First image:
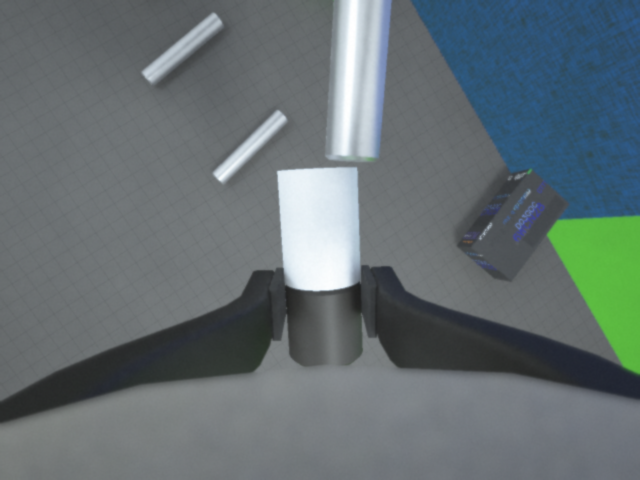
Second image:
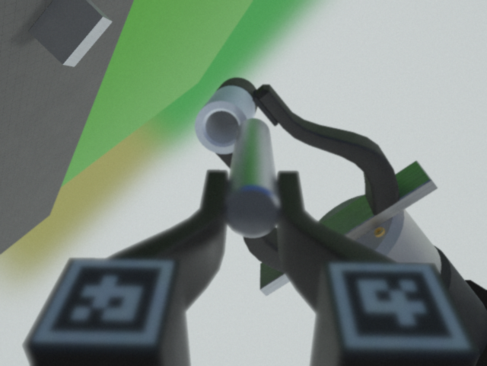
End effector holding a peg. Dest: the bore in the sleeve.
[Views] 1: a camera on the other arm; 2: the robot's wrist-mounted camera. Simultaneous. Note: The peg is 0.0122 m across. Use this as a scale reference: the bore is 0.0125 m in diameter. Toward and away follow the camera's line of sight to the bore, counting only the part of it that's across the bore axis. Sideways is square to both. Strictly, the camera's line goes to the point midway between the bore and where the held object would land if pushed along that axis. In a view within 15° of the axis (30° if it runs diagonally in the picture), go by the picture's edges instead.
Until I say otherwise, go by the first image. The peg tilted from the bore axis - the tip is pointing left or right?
Left
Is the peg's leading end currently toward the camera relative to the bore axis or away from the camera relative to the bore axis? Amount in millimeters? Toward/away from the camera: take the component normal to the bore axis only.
Toward, 8.4 mm
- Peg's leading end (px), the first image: (351, 160)
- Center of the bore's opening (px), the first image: (317, 169)
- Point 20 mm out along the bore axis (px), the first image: (313, 85)
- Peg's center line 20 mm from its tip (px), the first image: (357, 67)
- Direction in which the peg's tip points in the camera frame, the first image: [-0.06, 0.98, 0.17]
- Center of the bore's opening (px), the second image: (221, 128)
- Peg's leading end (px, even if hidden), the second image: (253, 134)
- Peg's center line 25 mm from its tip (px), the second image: (253, 153)
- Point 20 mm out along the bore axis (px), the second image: (212, 145)
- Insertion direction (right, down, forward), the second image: [0.10, -0.39, 0.92]
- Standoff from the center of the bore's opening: 1.4 mm
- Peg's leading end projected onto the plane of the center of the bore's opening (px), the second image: (253, 133)
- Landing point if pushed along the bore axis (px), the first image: (351, 167)
